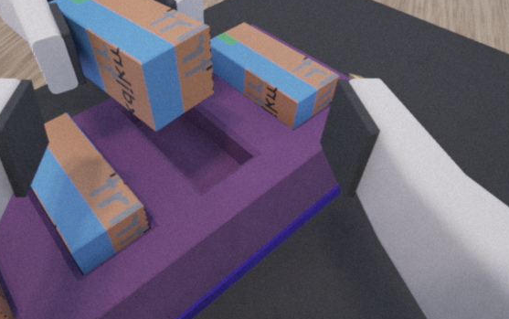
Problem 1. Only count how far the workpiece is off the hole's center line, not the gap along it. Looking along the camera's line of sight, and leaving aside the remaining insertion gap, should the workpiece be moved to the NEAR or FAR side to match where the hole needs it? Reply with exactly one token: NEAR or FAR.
NEAR
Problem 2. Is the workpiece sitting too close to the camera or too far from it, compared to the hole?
Too far
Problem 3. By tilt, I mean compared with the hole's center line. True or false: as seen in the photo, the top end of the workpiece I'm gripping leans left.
True
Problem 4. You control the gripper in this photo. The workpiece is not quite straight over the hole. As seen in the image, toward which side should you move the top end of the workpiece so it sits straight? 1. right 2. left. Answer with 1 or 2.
1
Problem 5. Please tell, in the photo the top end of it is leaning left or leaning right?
left
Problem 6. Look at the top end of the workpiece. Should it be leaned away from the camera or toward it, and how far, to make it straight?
Toward the camera, 2 degrees
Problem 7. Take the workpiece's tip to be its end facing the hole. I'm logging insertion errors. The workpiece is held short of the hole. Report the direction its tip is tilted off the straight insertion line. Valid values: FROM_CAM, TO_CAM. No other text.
TO_CAM
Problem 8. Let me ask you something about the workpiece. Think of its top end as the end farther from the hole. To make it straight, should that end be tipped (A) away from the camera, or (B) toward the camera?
B
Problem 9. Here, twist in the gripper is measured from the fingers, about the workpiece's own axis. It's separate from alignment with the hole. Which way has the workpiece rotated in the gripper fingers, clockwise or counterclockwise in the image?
Counterclockwise
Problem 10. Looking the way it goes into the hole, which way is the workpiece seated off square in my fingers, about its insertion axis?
Counterclockwise
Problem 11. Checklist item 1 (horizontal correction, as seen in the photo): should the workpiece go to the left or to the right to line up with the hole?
Right
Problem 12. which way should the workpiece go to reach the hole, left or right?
right
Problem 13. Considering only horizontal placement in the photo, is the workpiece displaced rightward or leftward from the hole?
It's displaced leftward.
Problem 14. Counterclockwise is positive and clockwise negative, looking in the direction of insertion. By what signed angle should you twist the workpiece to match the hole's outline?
-4°
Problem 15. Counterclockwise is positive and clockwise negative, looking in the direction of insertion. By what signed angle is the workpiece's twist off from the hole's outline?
+4°
